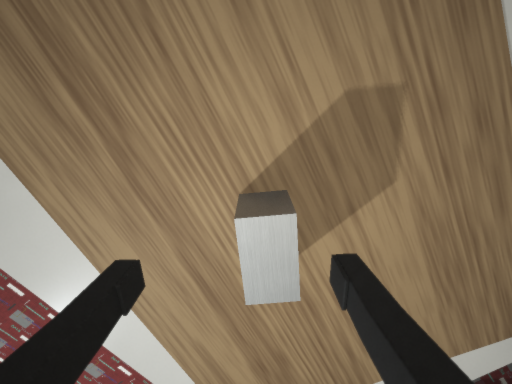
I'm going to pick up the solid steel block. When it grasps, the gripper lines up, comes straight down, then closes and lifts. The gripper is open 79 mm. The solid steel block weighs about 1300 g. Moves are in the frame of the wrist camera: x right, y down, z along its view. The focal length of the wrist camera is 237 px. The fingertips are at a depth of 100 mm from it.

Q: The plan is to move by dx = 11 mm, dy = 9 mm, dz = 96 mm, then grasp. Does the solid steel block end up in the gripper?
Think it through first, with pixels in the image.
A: Open fingertips: [211, 244] and [307, 241]
Their height above the table: 27 mm
Way in: clear.
The fingers overlap it by 25 mm from their tips.
Width at the pads: 42 mm
Once gripped, the pads press on it head-on.
Weight: about 1300 g
Center of mass: [267, 243], 2 mm horizontally from the middle of where it's gripped
The pads can hold that.
Answer: Yes.

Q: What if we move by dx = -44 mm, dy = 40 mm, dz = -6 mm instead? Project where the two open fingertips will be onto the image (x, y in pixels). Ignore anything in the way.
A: [26, 378] and [224, 373]

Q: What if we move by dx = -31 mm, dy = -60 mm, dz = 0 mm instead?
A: [69, 130] and [255, 124]

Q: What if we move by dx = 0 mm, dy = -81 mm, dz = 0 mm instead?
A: [143, 81] and [330, 75]

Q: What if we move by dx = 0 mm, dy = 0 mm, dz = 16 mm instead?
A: [158, 261] and [319, 257]
